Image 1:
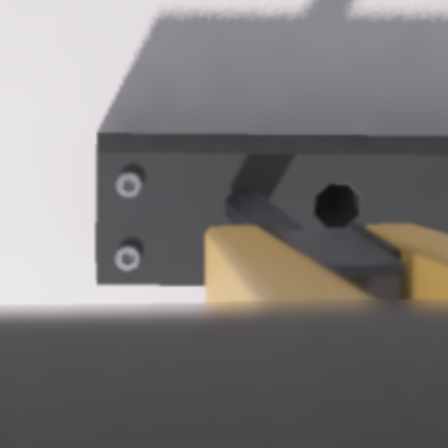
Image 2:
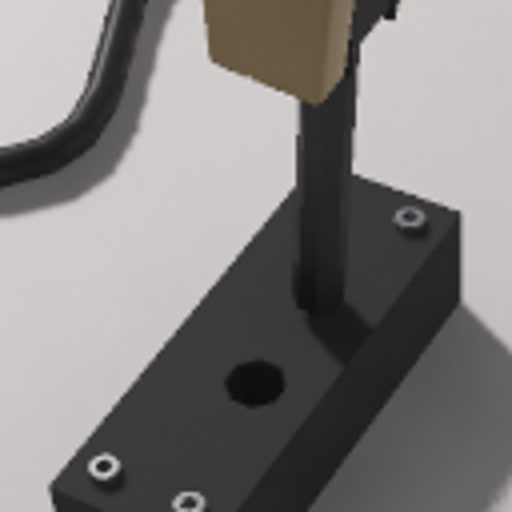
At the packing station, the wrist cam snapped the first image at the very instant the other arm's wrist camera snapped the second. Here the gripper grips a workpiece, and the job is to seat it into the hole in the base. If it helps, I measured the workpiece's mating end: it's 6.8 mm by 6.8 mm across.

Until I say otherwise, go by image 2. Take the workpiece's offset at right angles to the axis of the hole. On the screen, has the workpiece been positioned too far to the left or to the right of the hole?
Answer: It has been positioned too far to the right.

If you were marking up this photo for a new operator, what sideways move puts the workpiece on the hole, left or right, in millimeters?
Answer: Left, 9.6 mm

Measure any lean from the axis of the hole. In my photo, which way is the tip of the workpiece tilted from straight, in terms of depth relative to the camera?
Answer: Away from the camera

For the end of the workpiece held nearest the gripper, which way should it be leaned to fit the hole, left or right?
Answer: left

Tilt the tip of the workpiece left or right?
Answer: Right

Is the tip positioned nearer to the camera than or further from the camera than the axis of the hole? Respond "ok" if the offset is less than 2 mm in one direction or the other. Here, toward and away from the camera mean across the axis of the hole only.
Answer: further

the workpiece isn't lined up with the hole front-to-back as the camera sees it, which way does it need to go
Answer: forward, toward the camera
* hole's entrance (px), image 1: [337, 206]
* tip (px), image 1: [244, 206]
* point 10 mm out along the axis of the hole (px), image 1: [352, 221]
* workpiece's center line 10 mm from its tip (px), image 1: [254, 216]
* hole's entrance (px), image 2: [256, 383]
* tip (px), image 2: [318, 296]
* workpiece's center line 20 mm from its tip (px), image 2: [322, 197]
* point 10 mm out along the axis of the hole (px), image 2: [250, 333]
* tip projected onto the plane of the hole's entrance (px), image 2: [318, 305]
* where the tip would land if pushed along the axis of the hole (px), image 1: [242, 204]
